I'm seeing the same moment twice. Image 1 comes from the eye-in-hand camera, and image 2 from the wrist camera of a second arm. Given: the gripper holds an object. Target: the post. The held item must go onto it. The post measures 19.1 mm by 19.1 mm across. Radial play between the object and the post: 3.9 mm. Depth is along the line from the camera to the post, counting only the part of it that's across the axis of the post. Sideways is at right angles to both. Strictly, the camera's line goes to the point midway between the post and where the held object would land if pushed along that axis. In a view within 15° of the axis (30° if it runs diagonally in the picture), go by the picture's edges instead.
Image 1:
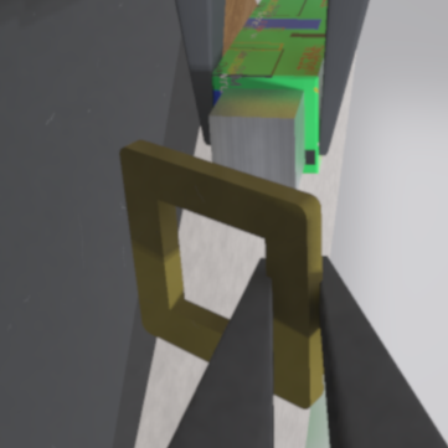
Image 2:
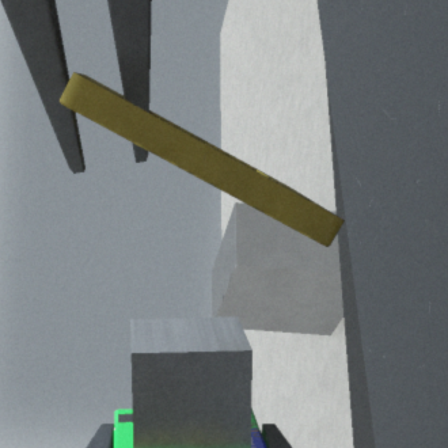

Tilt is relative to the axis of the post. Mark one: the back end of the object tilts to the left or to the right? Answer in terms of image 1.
left
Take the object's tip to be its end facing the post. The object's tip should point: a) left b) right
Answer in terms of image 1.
a
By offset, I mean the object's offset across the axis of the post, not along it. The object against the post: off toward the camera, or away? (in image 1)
away
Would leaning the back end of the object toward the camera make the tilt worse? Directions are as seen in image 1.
No
